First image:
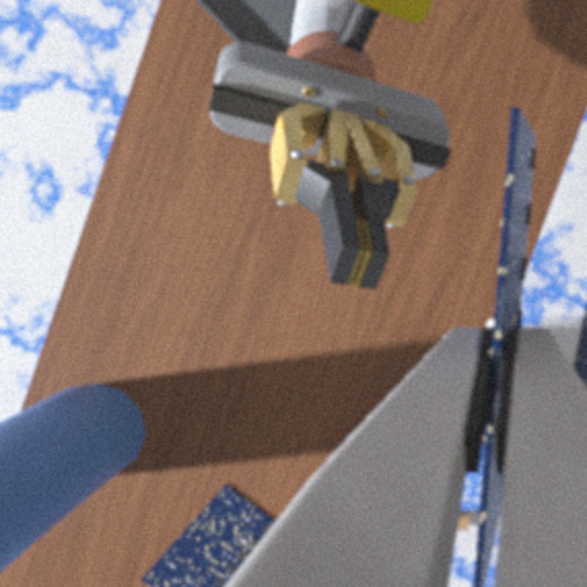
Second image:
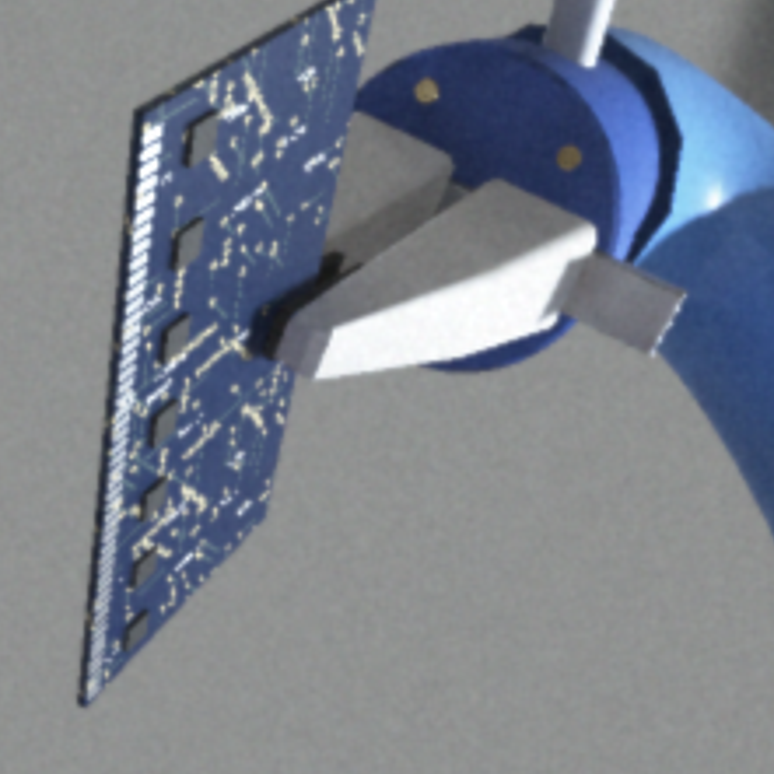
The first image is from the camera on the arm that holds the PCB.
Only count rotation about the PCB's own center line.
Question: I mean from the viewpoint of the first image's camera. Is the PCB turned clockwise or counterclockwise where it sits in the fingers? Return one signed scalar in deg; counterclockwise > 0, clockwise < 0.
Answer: -5
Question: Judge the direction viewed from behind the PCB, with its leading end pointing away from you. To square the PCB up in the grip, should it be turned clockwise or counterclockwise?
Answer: Counterclockwise
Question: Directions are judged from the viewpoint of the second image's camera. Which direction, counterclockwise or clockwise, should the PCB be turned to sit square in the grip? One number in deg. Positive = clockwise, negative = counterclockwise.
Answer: 5
